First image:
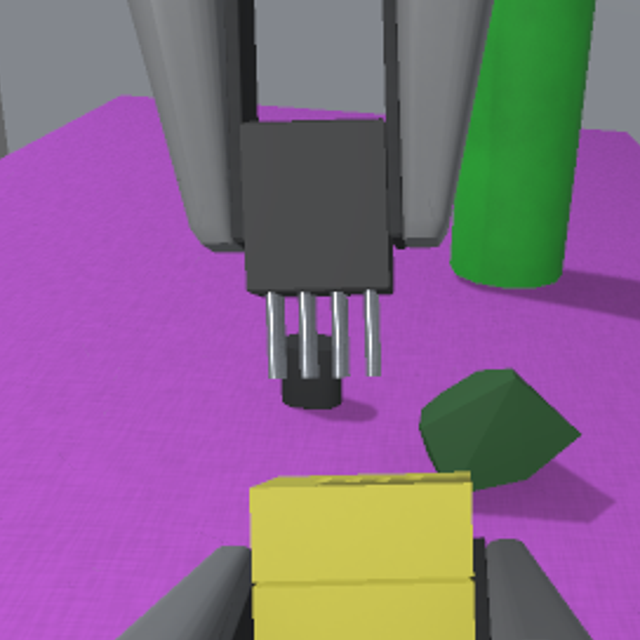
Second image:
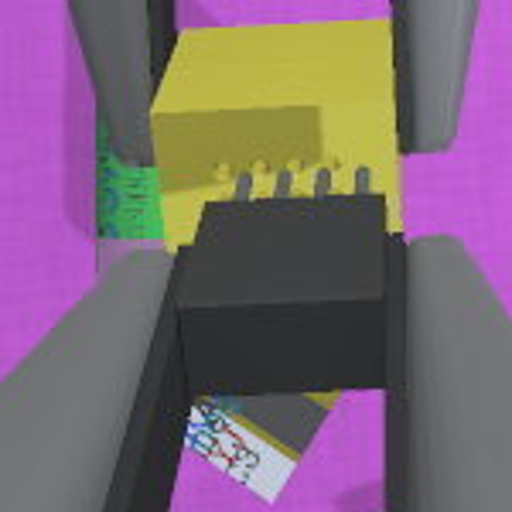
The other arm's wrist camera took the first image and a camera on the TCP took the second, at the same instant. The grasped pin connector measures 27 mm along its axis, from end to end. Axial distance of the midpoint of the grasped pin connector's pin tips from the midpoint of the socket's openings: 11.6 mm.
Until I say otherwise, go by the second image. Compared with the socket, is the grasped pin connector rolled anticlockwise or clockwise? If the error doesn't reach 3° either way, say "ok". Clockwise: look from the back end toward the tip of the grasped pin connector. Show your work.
Across its tip, its midline runs from [242, 196] to [370, 189]
Matched to the socket, that would run from [242, 196] to [370, 189]
So it's rolled about 0°
Answer: ok

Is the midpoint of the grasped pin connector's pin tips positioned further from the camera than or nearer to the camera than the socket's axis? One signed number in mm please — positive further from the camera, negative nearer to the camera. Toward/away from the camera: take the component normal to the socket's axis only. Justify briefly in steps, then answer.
The second image: tip at [306, 193], socket at [278, 184]
The first image: tip at [325, 377], socket at [367, 479]
Let g be the gap along the axis, d the offset away from the second image's camera, and s the offset to the right in the second image
s ≈ 2.7 mm
In the second image it looks 0.4 mm out along the axis: 0.45 g + 0.89 d - 0.02 s = 0.4
In the first image it looks 11.3 mm out along the axis: 1.0 g + 0.07 d + 0.02 s = 11.3
Solving: g = 11.6 mm, d = -5.4 mm
Answer: -5.4

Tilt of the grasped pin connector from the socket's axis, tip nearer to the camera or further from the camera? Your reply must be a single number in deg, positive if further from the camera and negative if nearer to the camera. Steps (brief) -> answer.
Tip at [306, 193]
20 mm back along its center line: [289, 303]
If it were straight, that would be at [291, 311]
The difference has a component of 8.2 px nearer to the camera
At about 11.25 px/mm, that's 8.2 / 11.25 = 0.7 mm
Its back end leans asin(0.7 / 20) = 2° that way, so its tip points further from the camera
Answer: 2
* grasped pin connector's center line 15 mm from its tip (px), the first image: [321, 238]
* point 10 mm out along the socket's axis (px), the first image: [365, 392]
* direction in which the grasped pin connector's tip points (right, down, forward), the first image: [0.02, 1.00, 0.08]
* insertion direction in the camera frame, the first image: [0.03, 1.00, 0.04]
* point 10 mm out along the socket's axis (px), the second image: [270, 233]
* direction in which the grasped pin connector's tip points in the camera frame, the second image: [-0.01, -0.34, 0.94]
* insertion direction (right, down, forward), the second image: [-0.01, -0.37, 0.93]
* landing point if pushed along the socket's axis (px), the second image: [312, 138]
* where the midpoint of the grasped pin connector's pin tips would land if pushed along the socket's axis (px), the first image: [329, 483]

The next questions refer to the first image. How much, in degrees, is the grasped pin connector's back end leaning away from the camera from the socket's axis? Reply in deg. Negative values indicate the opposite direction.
-2
